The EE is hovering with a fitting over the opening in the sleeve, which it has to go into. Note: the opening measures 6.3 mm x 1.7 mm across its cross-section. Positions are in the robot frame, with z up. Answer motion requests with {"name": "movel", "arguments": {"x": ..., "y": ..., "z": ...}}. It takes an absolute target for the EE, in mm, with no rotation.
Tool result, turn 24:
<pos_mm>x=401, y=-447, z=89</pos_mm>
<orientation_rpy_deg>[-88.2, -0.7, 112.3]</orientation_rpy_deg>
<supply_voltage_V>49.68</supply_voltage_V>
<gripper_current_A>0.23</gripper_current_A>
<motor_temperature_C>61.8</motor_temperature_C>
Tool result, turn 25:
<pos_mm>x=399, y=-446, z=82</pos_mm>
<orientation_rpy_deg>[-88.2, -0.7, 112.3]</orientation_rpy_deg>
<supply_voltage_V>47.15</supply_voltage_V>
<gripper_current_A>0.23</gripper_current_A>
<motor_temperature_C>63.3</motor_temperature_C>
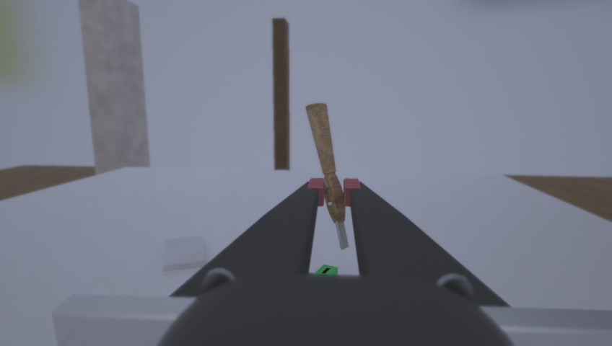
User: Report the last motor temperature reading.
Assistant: 63.3 C
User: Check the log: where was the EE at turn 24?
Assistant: x=401, y=-447, z=89
